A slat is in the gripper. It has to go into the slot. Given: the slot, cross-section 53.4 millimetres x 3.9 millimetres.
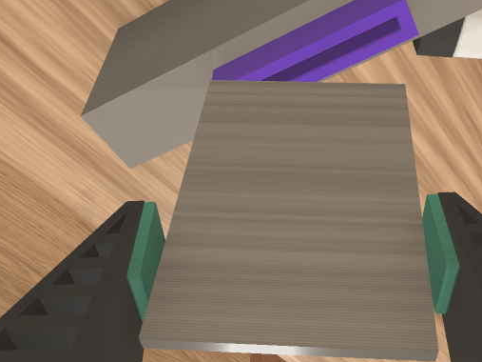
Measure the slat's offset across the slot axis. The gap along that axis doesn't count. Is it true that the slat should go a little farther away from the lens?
No
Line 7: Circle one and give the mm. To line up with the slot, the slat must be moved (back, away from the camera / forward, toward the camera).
Forward, toward the camera, 1 mm
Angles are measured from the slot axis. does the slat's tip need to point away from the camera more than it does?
yes
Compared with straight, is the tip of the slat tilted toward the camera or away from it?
The tip is tilted 2.8° toward the camera.
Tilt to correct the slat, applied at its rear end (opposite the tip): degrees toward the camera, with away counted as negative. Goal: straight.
2.8°
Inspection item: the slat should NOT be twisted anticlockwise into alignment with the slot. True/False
False
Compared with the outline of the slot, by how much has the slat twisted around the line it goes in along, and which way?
Clockwise, 26.3°.
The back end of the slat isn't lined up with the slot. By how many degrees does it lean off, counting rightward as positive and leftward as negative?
-5.0°
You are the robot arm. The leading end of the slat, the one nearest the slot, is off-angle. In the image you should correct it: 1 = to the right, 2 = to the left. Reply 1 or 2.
2
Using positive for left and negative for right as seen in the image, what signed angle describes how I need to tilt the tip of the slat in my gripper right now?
5.0°
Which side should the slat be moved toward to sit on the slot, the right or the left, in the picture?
right
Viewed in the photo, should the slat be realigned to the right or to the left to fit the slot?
Right
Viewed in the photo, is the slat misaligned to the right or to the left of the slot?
Left
